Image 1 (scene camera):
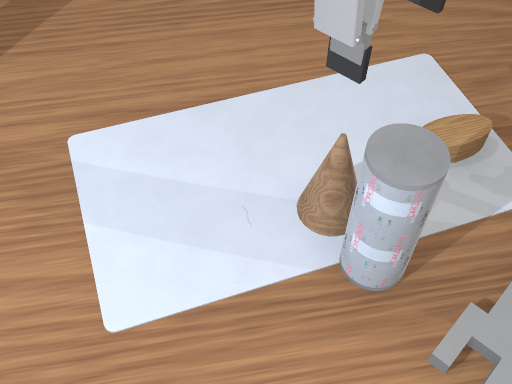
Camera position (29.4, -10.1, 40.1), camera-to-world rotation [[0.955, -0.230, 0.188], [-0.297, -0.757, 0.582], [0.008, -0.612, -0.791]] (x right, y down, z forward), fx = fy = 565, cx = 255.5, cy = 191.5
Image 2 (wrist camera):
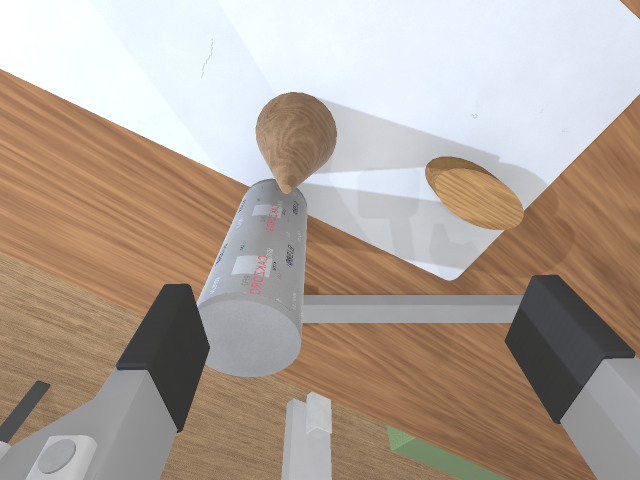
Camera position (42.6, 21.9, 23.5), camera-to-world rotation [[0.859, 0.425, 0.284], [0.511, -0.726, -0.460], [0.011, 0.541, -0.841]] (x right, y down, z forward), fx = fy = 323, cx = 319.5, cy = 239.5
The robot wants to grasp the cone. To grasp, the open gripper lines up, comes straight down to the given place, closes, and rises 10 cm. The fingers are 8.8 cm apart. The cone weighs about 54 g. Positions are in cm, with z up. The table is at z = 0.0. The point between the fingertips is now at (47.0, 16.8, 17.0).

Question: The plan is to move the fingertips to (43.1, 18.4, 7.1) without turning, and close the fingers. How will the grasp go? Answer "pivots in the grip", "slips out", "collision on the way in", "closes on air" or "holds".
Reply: closes on air

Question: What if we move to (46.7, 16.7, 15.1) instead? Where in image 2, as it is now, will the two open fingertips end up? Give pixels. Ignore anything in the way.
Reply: (209, 274) and (478, 268)

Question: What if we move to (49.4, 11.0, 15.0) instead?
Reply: (222, 384) and (424, 380)

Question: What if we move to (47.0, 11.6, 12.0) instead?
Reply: (195, 307) and (377, 303)

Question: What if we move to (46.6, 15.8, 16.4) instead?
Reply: (182, 318) and (470, 312)

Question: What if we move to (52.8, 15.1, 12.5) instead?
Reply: (334, 311) and (520, 307)

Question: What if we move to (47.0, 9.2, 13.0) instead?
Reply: (173, 352) and (351, 348)
